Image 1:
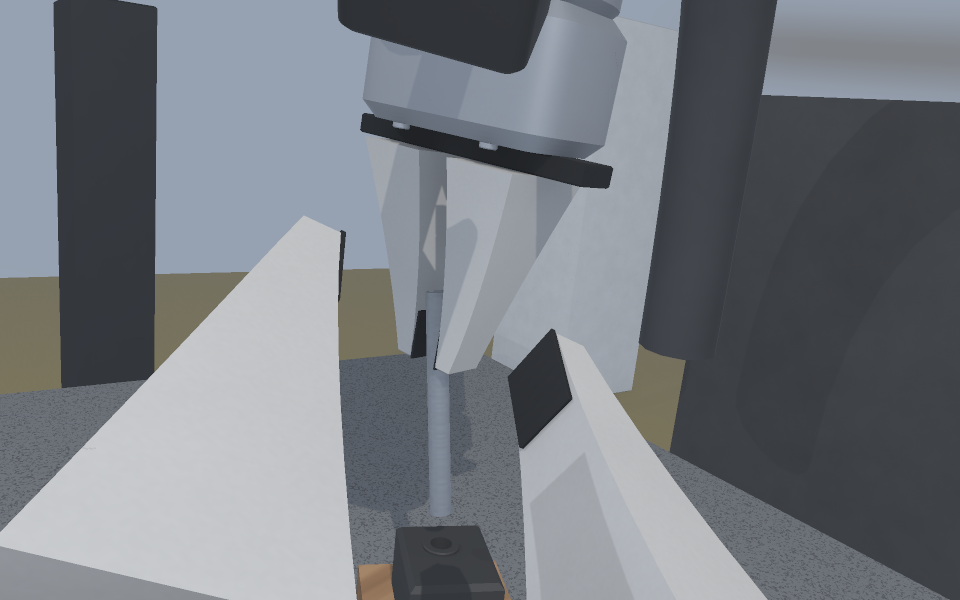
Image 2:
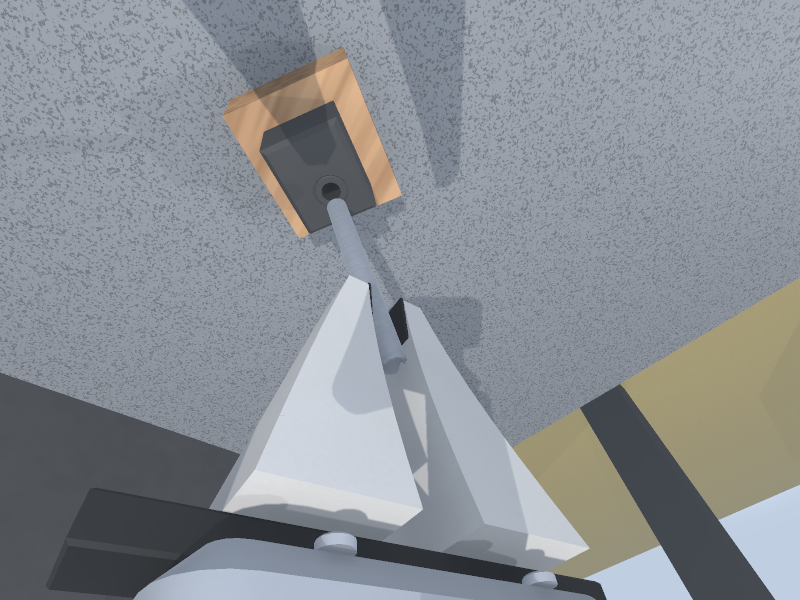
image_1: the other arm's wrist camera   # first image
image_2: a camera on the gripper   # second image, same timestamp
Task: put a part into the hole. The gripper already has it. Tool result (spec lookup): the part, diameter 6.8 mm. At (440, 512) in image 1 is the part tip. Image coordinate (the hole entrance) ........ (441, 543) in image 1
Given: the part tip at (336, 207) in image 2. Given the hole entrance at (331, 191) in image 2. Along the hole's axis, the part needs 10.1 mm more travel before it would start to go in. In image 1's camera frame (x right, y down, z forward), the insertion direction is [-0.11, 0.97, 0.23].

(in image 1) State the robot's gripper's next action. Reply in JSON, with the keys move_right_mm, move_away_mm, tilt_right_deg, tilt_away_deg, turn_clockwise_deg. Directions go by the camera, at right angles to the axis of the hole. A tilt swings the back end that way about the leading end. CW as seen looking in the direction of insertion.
{"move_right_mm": 1.3, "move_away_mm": -1.2, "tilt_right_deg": 7, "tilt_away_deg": -6, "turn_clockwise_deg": 0}
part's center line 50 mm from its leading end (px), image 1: (437, 358)
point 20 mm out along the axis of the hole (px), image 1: (447, 486)
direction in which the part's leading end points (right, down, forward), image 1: [0.01, 0.99, 0.13]
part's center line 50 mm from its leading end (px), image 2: (371, 304)
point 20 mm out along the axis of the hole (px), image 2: (333, 218)
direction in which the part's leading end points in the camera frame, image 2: [-0.29, -0.67, 0.68]
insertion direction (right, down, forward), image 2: [-0.16, -0.63, 0.76]
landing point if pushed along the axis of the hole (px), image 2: (335, 194)
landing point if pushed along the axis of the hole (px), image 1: (437, 540)
